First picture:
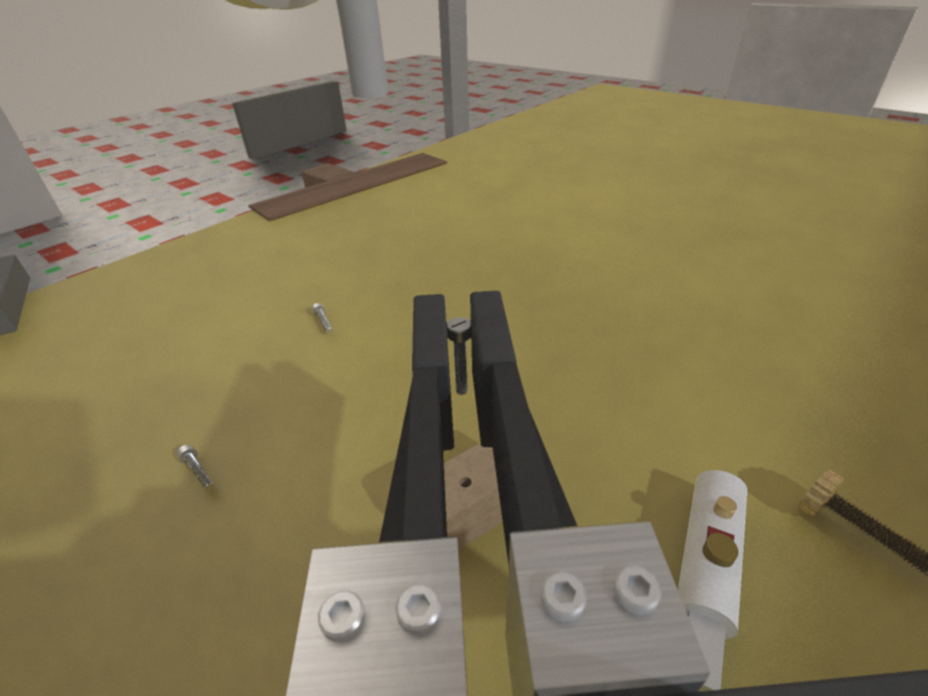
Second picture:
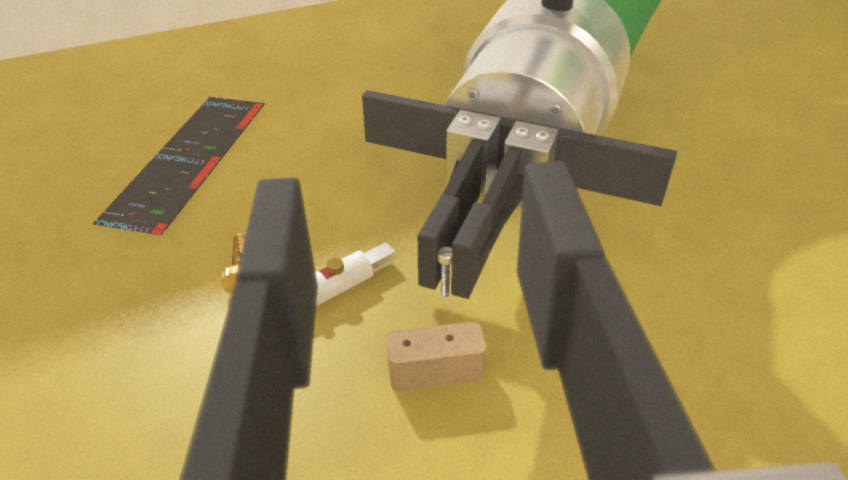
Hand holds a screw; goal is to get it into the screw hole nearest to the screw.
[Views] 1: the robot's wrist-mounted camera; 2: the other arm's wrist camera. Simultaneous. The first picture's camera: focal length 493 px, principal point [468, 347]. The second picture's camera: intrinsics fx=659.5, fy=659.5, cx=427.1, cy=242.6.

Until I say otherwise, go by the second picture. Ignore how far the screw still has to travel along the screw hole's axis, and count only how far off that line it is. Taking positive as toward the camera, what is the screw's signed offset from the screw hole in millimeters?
+4.9 mm
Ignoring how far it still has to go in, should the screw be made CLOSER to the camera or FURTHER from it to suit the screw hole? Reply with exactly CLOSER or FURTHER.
FURTHER
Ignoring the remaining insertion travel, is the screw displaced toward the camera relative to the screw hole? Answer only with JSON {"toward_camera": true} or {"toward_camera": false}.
{"toward_camera": true}
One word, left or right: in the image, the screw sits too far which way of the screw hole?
left
